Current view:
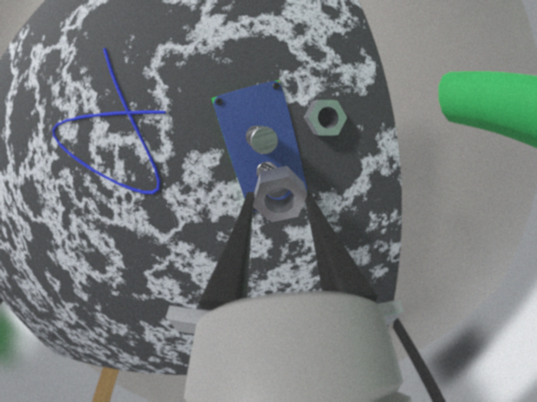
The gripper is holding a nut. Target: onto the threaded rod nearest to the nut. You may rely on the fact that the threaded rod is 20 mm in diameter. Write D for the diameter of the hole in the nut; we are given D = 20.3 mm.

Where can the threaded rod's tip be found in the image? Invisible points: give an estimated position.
(277, 186)
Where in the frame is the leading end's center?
(278, 188)
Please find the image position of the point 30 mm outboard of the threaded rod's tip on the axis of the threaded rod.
(287, 200)
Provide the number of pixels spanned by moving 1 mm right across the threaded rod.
1.3
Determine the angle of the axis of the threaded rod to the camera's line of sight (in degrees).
22°
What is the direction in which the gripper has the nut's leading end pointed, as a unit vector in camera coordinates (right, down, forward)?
[-0.01, -0.55, 0.83]
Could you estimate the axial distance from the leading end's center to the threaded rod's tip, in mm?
4 mm
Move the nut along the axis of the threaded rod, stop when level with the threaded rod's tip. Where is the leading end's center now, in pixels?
(277, 186)
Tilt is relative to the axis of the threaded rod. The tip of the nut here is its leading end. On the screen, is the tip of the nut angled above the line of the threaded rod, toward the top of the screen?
Yes
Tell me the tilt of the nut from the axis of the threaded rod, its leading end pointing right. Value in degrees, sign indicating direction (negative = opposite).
10
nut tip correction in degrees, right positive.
-10
